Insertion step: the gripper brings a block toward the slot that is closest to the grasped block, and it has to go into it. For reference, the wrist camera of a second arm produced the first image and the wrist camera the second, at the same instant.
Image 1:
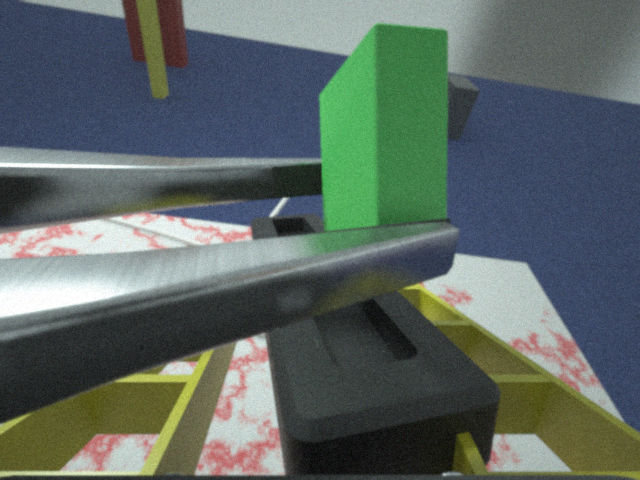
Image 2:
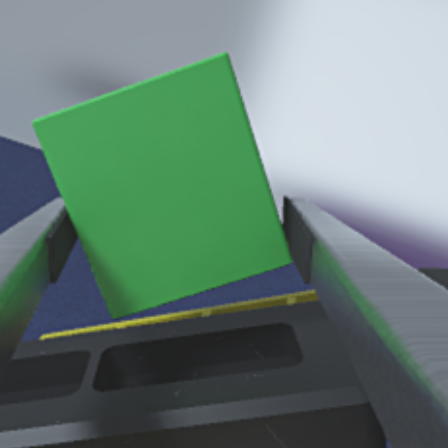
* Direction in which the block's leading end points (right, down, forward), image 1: [0.03, 0.99, 0.12]
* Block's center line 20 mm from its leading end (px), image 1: (371, 172)
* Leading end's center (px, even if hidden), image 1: (372, 260)
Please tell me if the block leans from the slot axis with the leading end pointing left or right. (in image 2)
Right
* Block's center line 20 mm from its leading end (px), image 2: (168, 191)
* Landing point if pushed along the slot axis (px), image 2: (211, 341)
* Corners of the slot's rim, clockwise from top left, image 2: (103, 347), (290, 321), (306, 364), (89, 393)
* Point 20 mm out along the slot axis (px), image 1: (348, 234)
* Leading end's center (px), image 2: (200, 280)
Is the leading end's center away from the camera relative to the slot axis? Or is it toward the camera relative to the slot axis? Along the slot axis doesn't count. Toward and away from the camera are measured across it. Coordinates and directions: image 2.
Away
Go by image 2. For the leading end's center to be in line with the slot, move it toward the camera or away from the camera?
Toward
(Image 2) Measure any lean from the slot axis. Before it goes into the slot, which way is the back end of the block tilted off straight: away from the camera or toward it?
The back end is tilted 2.0° away from the camera.
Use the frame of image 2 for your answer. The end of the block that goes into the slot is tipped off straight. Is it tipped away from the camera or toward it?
toward
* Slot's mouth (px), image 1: (347, 311)
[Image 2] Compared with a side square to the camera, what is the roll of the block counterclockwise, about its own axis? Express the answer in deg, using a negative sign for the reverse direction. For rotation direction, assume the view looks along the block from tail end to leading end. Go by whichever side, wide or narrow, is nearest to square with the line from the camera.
-5.7
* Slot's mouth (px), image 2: (196, 355)
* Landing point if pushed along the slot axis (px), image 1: (371, 315)
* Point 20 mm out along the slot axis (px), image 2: (180, 266)
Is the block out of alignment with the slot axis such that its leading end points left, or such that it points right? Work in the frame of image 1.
Right
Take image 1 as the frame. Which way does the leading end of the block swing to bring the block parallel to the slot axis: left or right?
Left
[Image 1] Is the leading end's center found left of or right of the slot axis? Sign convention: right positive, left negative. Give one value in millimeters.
5.7
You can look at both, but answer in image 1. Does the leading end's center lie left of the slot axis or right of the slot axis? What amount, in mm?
5.7 mm right
